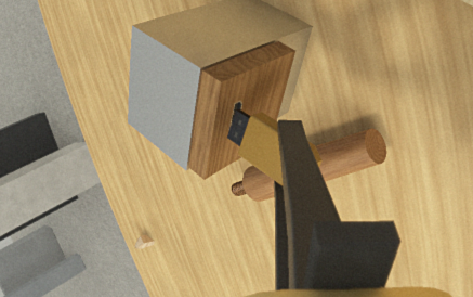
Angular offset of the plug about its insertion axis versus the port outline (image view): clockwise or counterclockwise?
clockwise
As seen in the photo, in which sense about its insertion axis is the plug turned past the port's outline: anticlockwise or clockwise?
clockwise
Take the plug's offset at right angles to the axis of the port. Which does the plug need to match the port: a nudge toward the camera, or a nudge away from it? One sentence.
It needs a nudge away from the camera.
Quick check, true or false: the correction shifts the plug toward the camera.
False
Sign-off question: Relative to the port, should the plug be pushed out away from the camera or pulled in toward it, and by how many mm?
Out away from the camera, 4.2 mm
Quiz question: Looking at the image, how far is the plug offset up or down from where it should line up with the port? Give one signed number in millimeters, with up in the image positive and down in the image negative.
-3.3 mm
